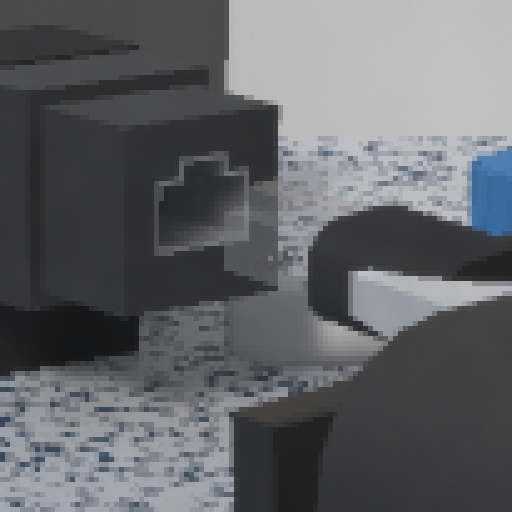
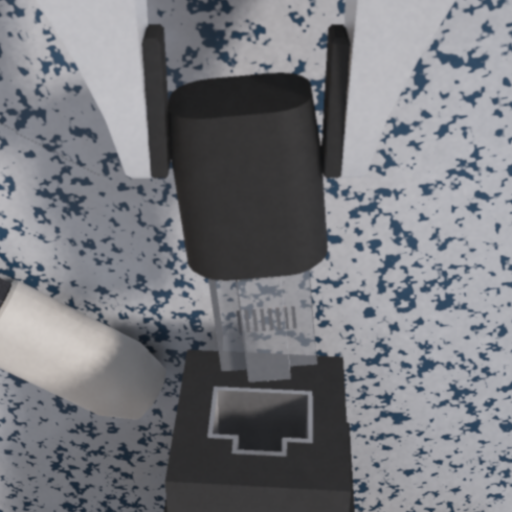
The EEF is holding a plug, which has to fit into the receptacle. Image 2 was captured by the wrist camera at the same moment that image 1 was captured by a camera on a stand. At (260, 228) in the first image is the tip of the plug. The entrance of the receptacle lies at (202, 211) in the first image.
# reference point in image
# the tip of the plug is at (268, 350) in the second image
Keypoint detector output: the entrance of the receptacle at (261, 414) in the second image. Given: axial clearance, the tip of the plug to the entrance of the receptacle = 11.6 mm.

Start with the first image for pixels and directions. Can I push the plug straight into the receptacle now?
Not yet. Tilt the plug's back end 2 deg up in the image and 7 deg toward the camera, pivoting on its tip. Twist it 4 deg clockwise, as seen from its back end. Move the plug 1 mm away from the camera. Then slide it straight in.
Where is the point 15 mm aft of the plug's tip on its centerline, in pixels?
(355, 260)
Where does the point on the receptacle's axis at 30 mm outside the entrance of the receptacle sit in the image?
(371, 257)
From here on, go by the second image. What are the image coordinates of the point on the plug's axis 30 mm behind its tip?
(244, 135)
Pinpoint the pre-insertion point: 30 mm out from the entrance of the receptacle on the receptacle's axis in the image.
(264, 232)
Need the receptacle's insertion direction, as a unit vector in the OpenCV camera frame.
[0.00, 0.86, 0.51]
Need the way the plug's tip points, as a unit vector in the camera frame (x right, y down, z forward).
[0.10, 0.90, 0.43]
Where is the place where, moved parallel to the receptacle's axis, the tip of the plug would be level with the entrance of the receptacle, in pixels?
(267, 414)
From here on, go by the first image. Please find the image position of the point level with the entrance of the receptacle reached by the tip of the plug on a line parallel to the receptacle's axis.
(197, 211)
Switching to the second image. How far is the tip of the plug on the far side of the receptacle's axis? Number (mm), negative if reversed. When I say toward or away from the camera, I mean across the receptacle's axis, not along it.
0
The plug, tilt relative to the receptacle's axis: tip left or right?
Right
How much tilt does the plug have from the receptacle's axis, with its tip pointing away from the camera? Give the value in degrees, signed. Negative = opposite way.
-4
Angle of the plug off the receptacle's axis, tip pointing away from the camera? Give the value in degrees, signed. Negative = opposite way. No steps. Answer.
-4
